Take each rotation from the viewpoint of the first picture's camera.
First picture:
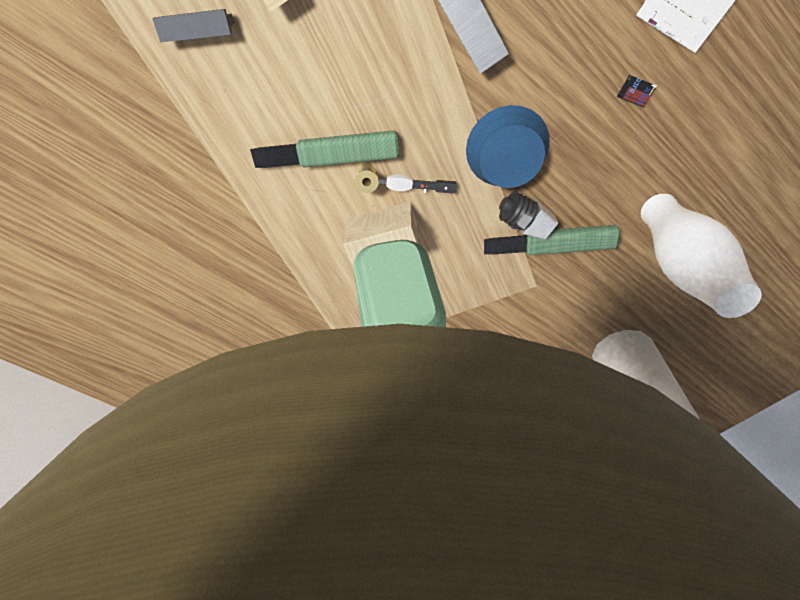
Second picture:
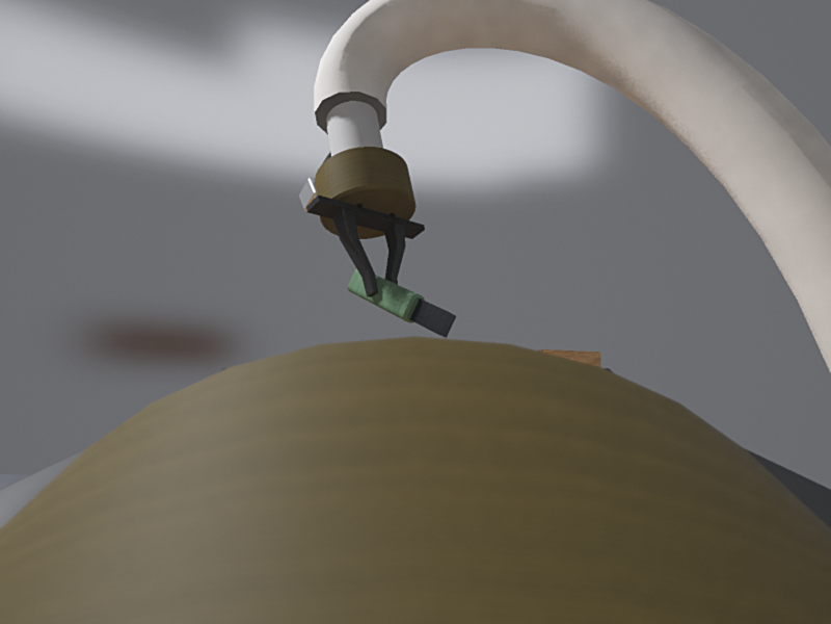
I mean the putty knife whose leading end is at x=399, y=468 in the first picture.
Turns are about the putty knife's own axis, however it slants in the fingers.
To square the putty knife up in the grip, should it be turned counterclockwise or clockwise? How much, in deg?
Clockwise, 12 degrees
